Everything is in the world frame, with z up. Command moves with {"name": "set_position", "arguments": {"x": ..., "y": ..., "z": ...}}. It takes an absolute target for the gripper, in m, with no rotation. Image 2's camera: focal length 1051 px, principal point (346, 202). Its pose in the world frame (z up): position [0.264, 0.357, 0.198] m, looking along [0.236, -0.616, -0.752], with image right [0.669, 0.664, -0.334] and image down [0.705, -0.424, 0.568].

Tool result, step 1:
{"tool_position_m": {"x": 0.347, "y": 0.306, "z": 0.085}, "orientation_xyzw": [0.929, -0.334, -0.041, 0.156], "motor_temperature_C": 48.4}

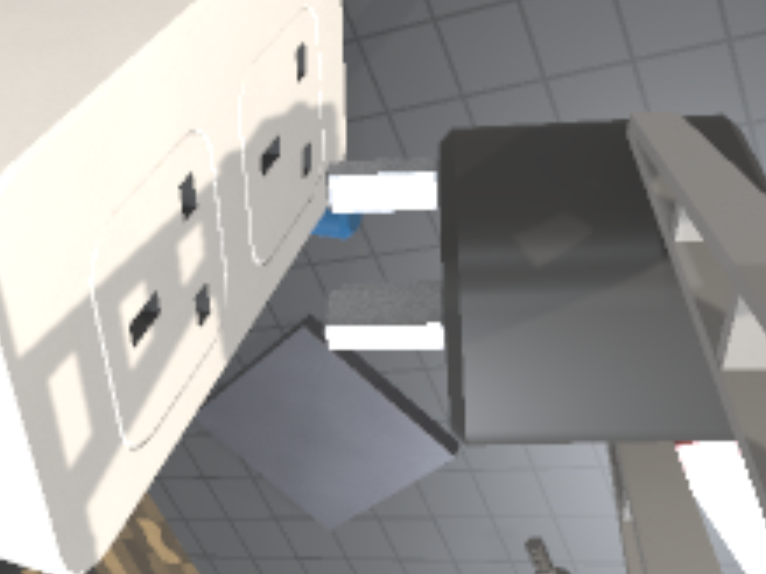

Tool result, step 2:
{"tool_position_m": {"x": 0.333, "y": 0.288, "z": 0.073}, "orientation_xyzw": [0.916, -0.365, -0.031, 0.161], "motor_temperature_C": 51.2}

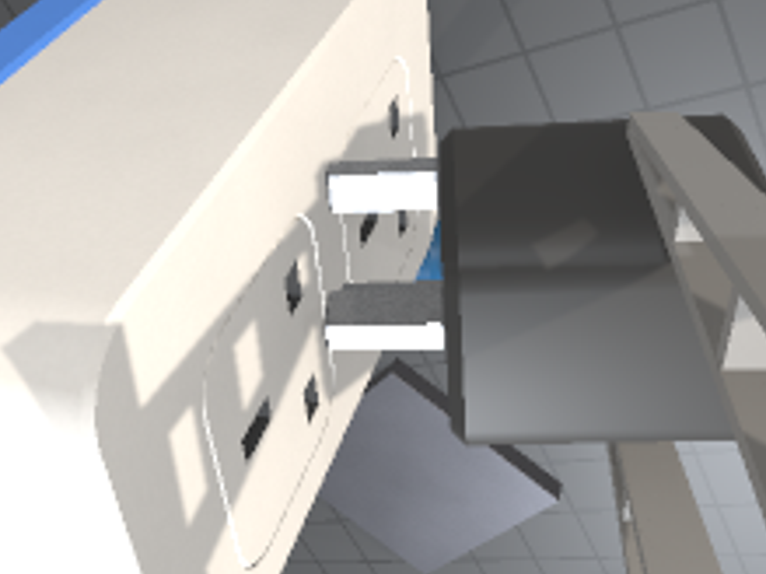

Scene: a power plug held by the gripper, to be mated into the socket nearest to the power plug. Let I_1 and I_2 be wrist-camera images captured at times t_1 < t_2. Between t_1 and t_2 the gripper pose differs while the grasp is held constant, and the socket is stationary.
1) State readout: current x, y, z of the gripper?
{"x": 0.333, "y": 0.288, "z": 0.073}
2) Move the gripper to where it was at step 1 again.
{"name": "set_position", "arguments": {"x": 0.347, "y": 0.306, "z": 0.085}}
